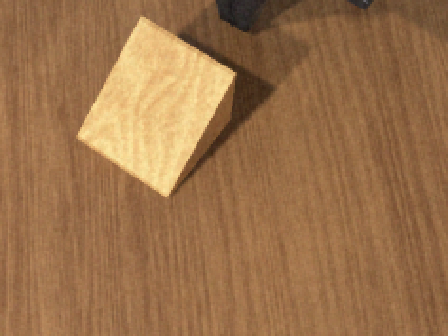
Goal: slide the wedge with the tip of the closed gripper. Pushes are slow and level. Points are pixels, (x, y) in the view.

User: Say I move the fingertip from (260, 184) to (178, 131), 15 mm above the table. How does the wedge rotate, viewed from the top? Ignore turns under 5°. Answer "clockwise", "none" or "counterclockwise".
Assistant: clockwise
